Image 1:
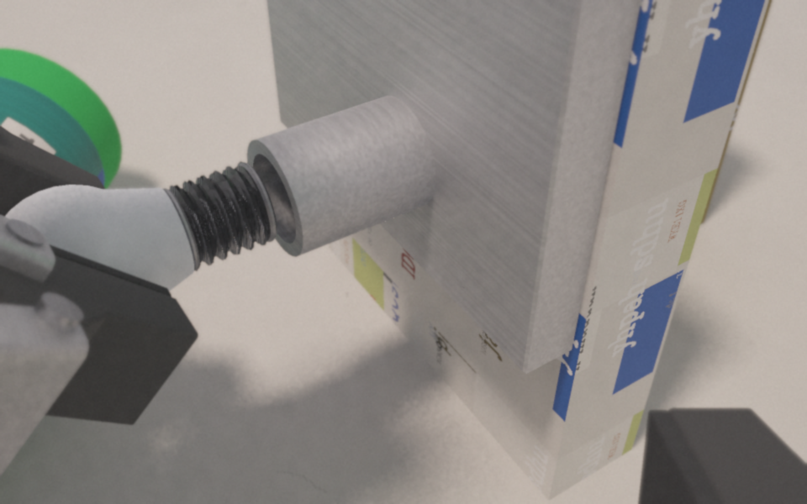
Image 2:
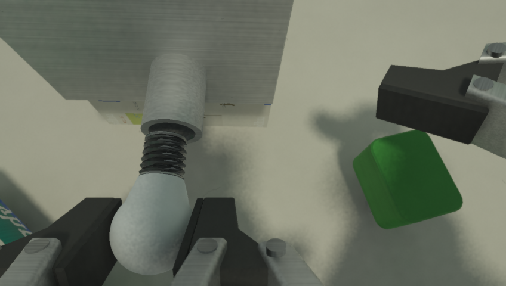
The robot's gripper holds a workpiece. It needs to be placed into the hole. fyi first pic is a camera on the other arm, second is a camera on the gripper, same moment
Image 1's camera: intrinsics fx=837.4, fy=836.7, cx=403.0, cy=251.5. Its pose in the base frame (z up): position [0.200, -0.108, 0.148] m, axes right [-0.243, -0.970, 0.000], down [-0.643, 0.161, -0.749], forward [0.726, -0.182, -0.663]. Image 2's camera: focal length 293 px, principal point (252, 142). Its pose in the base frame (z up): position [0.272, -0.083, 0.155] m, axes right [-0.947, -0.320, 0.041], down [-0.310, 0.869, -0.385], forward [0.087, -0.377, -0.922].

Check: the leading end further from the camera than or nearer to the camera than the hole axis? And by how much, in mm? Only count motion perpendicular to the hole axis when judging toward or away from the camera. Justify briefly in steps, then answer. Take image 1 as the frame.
Image 1: leading end at (259, 201), hole at (274, 199)
Image 2: leading end at (166, 138), hole at (172, 132)
Let g be the gap along the axis, d the offset away from image 1's camera, and s the offset downward in image 1
s ≈ -0.5 mm
In image 1 it looks 2.3 mm out along the axis: 0.96 g + 0.29 d = 2.3
In image 2 it looks -1.4 mm across the axis (right is positive): -0.59 d + 0.81 s = -1.4
Solving: g = 1.9 mm, d = 1.7 mm
Answer: 1.7 mm further
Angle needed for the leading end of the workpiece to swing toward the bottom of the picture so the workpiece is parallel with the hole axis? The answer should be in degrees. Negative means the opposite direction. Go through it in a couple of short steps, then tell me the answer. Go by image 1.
Leading end at (259, 201)
20 mm back along its center line: (137, 244)
If it were straight, that would be at (137, 245)
The difference has a component of 0.9 px toward the top of the picture
At about 6.7 px/mm, that's 0.9 / 6.7 = 0.1 mm
Its tail end leans asin(0.1 / 20) = 0° that way
Answer: 0
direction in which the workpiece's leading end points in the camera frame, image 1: [0.84, -0.35, 0.40]
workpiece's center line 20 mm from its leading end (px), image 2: (158, 199)
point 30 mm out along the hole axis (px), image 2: (161, 226)
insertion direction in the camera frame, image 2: [0.00, -0.92, 0.39]
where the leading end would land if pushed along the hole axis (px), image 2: (167, 133)
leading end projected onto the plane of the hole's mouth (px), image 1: (269, 197)
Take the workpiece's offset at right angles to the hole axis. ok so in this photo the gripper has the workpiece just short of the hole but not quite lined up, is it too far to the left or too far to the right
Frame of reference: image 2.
too far to the left
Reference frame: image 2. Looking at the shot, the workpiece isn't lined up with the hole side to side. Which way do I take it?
Right
